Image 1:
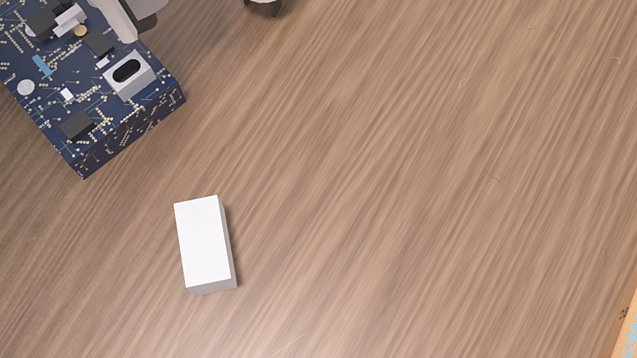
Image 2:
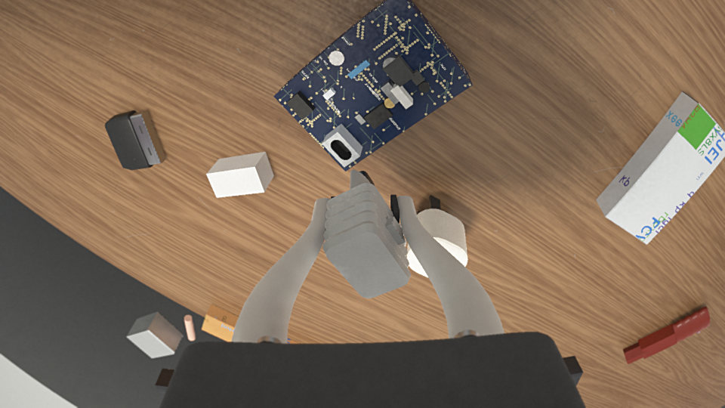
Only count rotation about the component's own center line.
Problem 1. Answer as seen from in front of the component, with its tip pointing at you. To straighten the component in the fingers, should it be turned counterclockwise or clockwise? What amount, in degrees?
28° counterclockwise

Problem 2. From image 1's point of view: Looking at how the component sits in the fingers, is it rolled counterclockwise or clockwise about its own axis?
counterclockwise

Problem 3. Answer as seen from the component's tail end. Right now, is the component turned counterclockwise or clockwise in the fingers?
counterclockwise
